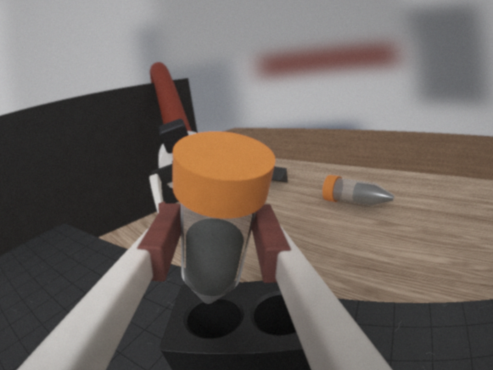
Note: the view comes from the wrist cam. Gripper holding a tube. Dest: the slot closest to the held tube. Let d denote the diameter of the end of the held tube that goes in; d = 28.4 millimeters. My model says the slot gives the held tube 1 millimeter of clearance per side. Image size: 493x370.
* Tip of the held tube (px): (208, 298)
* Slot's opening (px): (213, 315)
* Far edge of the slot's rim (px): (208, 298)
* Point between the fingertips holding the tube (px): (217, 217)
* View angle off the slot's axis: 43°
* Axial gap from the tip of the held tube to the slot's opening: 0.0099 m
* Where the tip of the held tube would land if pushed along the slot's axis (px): (211, 309)
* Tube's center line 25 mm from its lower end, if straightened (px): (198, 263)
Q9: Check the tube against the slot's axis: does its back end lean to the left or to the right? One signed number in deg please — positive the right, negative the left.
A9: 11
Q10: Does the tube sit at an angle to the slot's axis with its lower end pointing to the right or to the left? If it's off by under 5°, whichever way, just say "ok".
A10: Left
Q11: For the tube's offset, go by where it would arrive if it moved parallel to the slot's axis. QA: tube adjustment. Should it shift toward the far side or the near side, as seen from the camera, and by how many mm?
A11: Near side, 4.7 mm
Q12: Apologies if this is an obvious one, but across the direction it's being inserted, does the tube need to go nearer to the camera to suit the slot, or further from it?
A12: nearer
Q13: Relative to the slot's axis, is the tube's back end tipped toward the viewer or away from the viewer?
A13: Toward
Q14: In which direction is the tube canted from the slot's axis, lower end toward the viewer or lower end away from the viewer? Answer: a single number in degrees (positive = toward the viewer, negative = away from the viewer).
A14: -17
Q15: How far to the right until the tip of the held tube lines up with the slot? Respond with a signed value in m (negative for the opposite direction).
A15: 0.0001
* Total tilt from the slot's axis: 20°
